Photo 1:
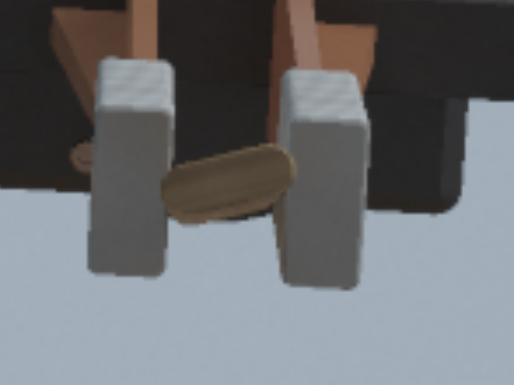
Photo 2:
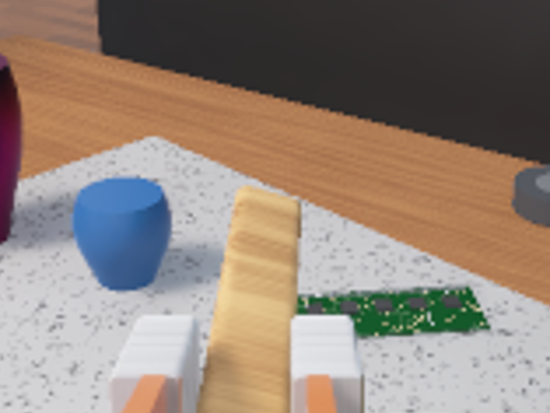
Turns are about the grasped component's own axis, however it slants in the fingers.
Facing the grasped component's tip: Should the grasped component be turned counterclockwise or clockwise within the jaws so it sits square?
clockwise
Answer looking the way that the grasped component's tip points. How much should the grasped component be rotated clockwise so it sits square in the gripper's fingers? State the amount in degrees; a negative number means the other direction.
-17.0
